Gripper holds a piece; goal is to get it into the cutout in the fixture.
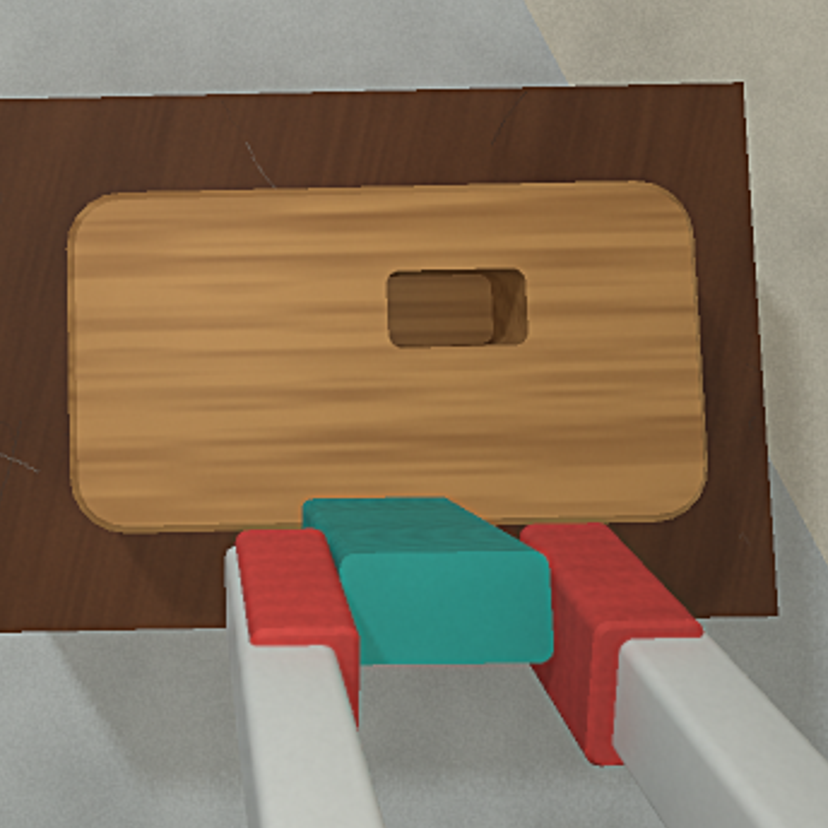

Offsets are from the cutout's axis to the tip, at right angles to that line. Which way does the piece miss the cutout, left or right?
left

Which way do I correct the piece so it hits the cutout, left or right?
right

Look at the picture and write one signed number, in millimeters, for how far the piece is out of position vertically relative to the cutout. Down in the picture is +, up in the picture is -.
+31.5 mm

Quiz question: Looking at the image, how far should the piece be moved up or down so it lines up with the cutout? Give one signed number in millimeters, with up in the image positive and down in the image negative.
+31.5 mm

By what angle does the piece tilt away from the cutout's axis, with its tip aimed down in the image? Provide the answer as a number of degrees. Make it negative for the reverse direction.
1

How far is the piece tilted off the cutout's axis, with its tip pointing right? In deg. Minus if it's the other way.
2

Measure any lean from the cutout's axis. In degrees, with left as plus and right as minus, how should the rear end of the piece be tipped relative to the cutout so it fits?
-2°

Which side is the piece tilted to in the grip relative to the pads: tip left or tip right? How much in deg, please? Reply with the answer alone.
right, 2 degrees

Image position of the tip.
(378, 537)

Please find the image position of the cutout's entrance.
(457, 307)

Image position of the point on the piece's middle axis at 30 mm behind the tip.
(428, 589)

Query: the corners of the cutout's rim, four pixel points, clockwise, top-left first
(385, 270), (525, 267), (528, 345), (388, 348)

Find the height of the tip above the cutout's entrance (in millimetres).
18.3 mm

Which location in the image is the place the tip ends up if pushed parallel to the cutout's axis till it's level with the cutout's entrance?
(353, 513)

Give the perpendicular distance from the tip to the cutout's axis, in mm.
35.6 mm
